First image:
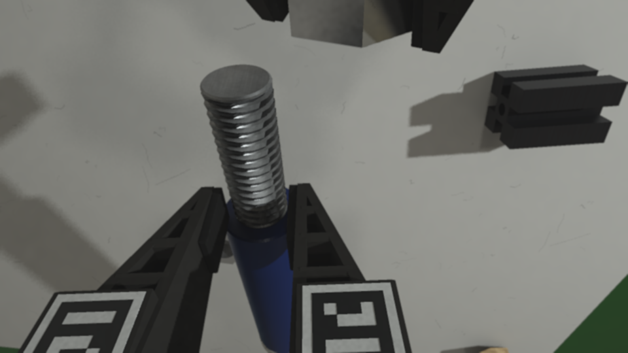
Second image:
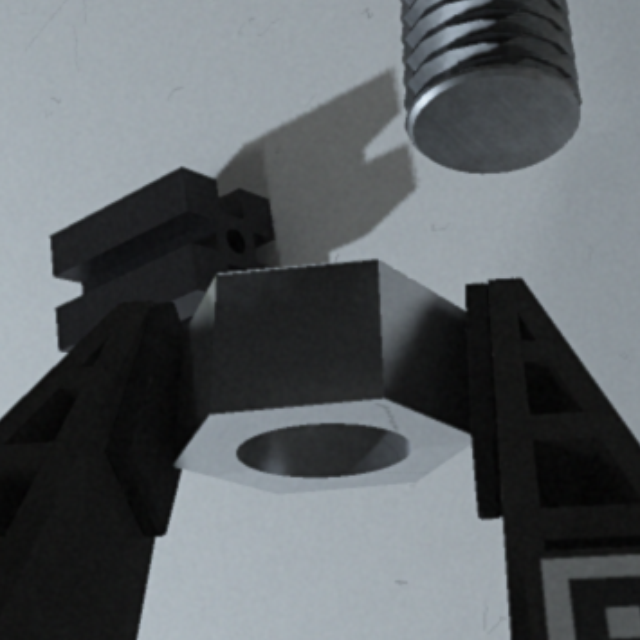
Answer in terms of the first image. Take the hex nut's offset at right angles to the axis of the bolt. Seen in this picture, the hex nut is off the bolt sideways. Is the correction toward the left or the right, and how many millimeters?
Toward the left, 26 mm
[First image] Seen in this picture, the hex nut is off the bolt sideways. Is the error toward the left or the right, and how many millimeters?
Toward the right, 26 mm
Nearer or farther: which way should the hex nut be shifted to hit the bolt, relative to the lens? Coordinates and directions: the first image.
Nearer
